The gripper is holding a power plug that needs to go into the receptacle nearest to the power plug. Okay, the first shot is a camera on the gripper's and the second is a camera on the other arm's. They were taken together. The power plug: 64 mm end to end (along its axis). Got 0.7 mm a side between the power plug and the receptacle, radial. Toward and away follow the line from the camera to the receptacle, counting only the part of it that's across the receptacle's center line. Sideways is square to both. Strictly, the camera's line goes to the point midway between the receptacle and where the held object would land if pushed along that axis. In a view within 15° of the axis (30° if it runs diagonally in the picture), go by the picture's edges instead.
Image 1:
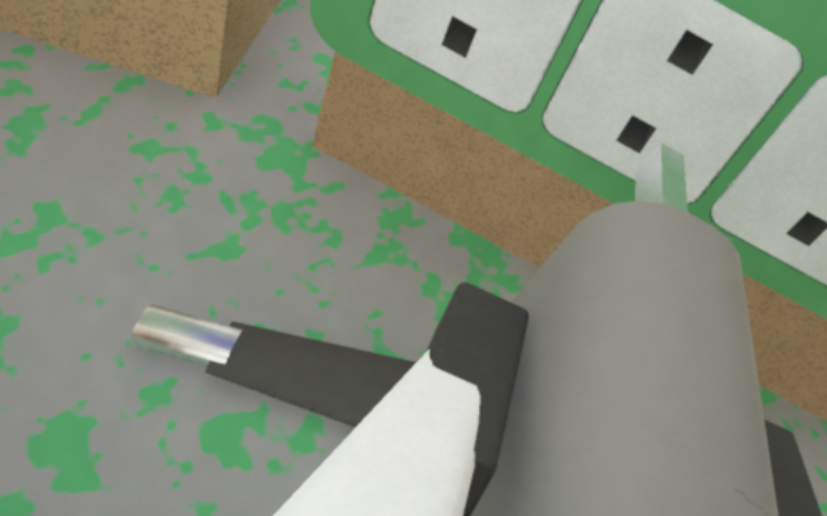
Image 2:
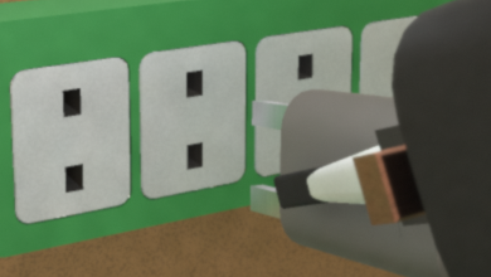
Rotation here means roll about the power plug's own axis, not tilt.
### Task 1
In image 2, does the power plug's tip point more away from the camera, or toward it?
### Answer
away
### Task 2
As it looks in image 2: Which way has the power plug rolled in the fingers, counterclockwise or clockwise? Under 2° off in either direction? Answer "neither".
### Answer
clockwise
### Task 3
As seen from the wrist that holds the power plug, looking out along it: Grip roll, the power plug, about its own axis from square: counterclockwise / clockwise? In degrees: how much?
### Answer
8° clockwise
